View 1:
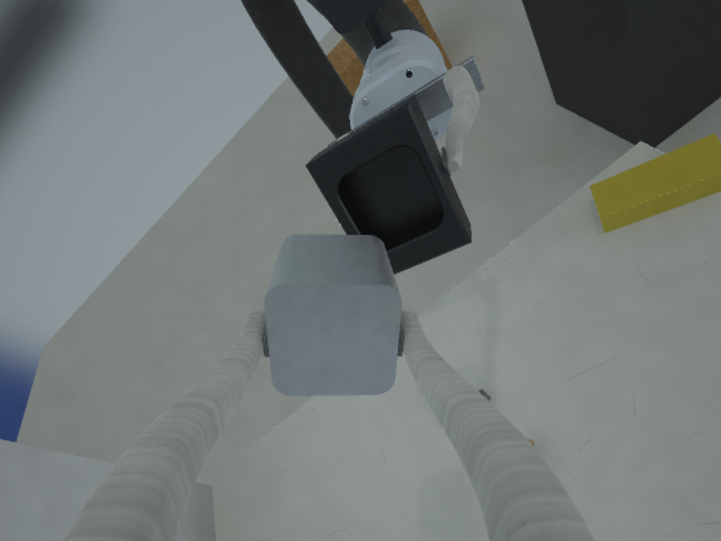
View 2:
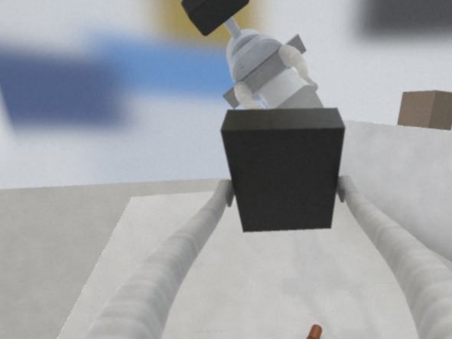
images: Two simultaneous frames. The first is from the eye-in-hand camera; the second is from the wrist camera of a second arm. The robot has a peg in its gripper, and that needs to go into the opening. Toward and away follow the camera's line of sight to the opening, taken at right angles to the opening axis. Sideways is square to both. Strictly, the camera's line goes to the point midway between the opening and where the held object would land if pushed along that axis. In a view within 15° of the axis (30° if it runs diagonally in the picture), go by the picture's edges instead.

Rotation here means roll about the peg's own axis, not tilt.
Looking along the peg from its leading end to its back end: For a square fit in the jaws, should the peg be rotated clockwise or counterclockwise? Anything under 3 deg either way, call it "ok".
ok
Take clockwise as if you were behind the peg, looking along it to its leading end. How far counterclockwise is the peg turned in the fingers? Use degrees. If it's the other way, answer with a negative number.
0.0
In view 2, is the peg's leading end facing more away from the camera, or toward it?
toward
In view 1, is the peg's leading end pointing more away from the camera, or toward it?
away
